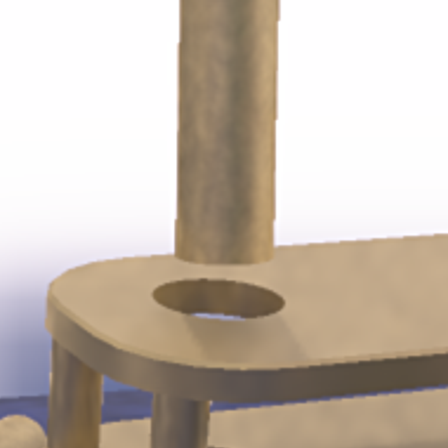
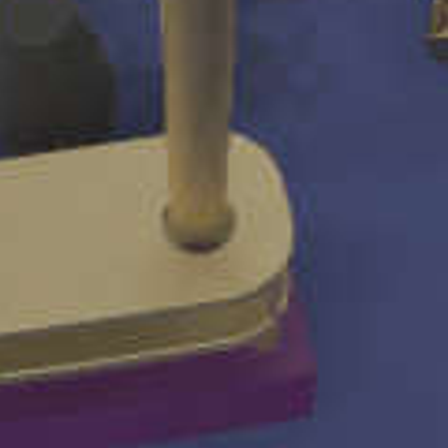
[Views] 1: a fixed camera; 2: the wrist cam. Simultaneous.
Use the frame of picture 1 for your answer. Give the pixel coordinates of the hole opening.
(218, 298)

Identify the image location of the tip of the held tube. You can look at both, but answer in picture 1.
(224, 256)

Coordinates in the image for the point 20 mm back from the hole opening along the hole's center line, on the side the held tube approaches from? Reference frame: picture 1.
(235, 80)

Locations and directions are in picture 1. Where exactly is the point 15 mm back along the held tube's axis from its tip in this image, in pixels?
(227, 88)

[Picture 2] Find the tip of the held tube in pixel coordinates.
(197, 205)

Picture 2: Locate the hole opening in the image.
(198, 221)

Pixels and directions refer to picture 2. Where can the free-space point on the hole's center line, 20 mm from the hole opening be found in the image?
(195, 152)

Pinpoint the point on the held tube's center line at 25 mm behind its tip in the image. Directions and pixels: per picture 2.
(197, 130)

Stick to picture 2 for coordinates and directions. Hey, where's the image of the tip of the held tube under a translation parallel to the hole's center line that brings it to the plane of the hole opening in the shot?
(198, 218)

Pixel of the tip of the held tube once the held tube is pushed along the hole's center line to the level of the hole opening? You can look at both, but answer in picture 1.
(221, 300)

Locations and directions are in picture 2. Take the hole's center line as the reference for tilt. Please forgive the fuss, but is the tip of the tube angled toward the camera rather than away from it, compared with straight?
No

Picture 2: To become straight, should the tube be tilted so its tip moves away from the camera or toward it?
It should be tilted so its tip moves toward the camera.

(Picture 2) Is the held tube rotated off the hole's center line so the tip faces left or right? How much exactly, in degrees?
1° left

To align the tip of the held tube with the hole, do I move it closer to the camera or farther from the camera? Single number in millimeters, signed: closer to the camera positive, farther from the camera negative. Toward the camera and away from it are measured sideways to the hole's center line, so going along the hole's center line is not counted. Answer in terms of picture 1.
-0.5
